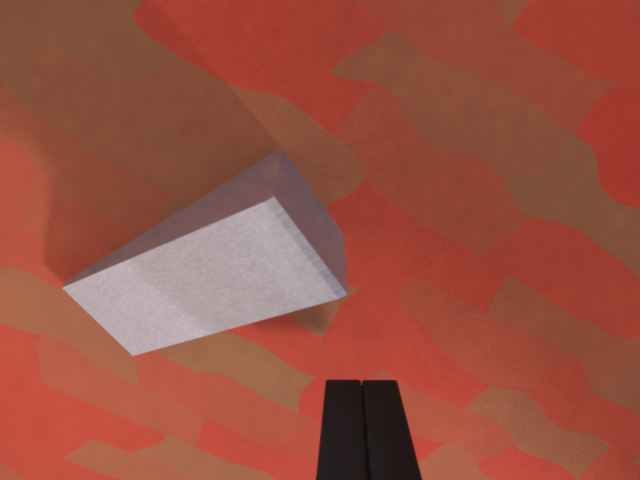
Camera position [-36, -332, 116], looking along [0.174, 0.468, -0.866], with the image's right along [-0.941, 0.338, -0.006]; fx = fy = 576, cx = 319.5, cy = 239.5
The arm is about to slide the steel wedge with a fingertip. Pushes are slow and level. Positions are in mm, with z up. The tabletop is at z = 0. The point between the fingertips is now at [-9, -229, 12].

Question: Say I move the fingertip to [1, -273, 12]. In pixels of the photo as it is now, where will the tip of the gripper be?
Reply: [252, 273]

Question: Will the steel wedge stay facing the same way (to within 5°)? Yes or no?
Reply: No

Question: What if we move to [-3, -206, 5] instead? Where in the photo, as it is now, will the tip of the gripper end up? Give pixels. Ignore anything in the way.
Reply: [362, 443]
